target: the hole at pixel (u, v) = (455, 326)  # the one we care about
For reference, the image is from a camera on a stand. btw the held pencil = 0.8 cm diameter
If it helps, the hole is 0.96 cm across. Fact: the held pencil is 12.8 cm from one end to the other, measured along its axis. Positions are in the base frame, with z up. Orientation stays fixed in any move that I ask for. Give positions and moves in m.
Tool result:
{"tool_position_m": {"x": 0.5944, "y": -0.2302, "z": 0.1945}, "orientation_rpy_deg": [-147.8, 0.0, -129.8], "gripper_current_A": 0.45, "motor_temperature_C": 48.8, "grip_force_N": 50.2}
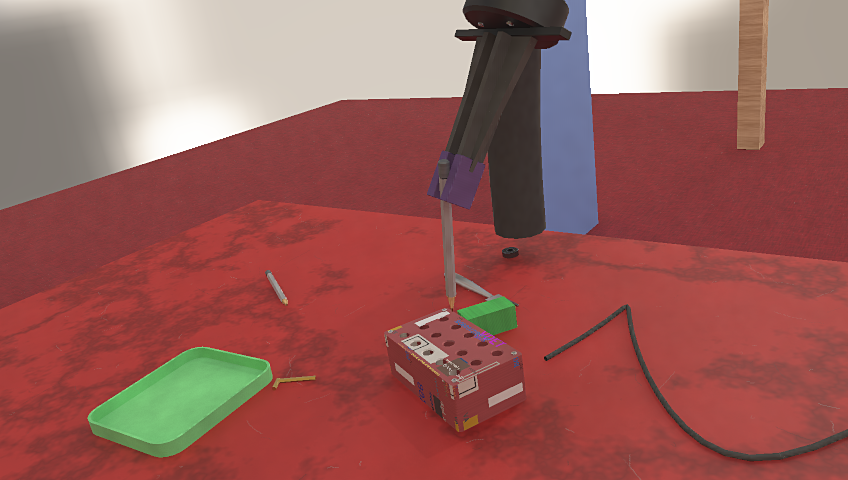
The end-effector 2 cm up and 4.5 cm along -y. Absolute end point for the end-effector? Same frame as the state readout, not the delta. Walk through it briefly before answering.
Now at {"x": 0.5944, "y": -0.2302, "z": 0.1945}
Move by {"x": 0.0000, "y": -0.0450, "z": 0.0200}
x: 0.5944 + 0.0000 = 0.5944
y: -0.2302 - 0.0450 = -0.2752
z: 0.1945 + 0.0200 = 0.2145
Answer: {"x": 0.5944, "y": -0.2752, "z": 0.2145}
